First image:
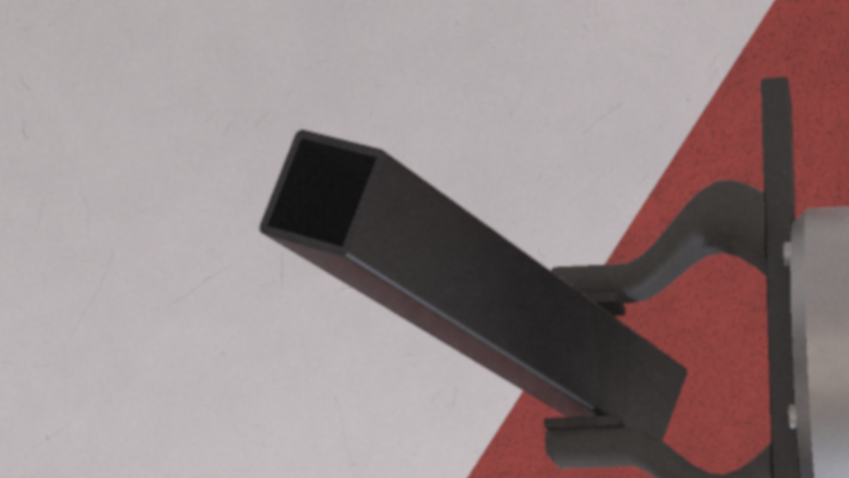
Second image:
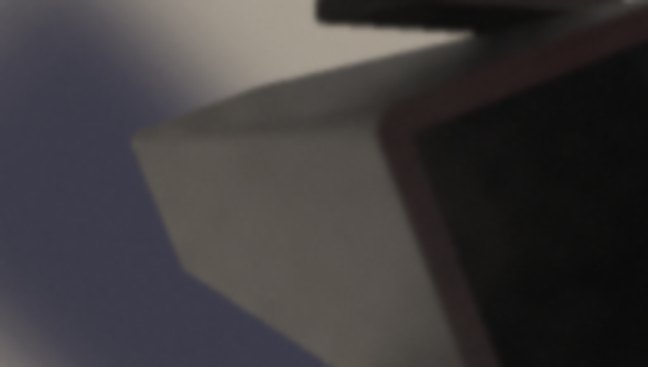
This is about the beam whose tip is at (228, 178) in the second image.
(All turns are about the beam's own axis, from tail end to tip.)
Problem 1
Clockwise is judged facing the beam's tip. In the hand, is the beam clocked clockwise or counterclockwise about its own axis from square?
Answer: Clockwise
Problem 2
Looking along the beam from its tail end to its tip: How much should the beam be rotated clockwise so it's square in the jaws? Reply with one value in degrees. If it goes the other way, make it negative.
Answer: 21.3
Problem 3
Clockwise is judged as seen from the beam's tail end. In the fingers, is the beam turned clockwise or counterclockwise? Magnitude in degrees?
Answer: 21.3° counterclockwise
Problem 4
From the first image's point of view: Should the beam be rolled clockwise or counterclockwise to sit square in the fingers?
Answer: Counterclockwise
